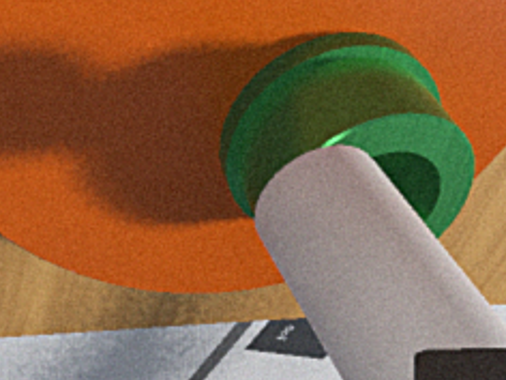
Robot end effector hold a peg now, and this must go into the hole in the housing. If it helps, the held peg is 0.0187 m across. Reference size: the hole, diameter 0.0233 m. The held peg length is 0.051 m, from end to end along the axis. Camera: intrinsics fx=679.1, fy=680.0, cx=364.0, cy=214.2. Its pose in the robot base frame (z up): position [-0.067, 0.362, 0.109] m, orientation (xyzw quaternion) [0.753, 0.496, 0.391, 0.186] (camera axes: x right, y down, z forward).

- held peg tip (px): (318, 200)
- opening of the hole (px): (377, 209)
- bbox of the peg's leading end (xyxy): [254, 145, 376, 250]
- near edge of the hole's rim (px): (353, 165)
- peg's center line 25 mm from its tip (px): (412, 337)
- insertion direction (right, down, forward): [-0.40, -0.67, 0.62]
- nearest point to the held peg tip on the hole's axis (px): (392, 233)
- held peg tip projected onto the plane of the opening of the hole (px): (303, 174)
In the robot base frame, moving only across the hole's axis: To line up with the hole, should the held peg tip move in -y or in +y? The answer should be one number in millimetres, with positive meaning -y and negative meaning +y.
-9
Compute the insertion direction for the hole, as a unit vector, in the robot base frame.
[0.00, 0.00, -1.00]
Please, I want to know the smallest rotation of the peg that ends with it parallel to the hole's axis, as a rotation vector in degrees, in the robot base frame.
[4, -1, 0]
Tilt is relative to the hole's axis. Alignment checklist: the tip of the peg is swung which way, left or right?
left
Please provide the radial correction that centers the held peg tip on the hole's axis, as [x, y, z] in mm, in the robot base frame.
[14.5, 8.8, 0.0]
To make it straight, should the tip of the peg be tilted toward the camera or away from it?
The tip should be tilted 1.8° away from the camera.
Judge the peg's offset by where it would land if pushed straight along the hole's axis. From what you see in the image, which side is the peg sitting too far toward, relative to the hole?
The left
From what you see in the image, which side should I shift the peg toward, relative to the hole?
The right
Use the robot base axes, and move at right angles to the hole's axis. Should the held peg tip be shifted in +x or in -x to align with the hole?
+x
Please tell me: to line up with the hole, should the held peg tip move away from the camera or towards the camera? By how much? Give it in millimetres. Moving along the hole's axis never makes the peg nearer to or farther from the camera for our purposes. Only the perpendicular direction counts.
away, 16 mm
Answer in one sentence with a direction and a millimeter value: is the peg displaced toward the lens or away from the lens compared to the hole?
It is displaced 16 mm toward the lens.
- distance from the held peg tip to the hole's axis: 17 mm
